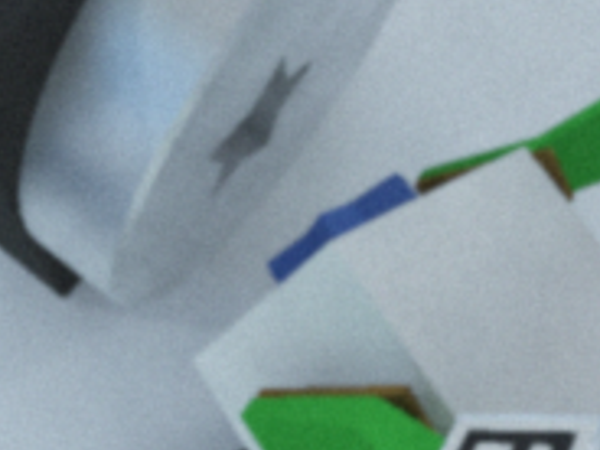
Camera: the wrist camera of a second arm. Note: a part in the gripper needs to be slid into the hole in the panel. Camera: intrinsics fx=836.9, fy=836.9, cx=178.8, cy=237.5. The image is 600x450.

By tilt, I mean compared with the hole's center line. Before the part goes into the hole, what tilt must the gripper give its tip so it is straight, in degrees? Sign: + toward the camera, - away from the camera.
+4°

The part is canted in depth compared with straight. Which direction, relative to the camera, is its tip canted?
Away from the camera

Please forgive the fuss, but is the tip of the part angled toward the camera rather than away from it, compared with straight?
No

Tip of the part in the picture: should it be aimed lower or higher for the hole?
lower

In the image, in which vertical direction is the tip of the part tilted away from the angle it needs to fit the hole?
Up

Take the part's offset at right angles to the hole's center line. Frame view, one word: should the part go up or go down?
up

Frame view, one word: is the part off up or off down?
down
